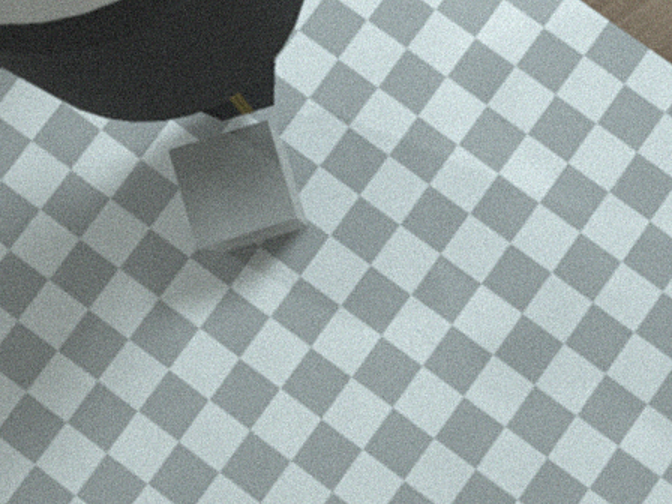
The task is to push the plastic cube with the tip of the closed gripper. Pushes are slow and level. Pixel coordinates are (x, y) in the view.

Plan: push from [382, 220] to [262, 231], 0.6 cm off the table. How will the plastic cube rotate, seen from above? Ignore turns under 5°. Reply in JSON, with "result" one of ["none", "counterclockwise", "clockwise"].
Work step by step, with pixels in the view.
In the view, it goes mostly left.
The center of mass is at [244, 191]. Projected to the push's height, it's at [250, 195].
The push's line passes below the center of mass.
Pushing left, below the center of mass, turns it clockwise.
Answer: {"result": "clockwise"}
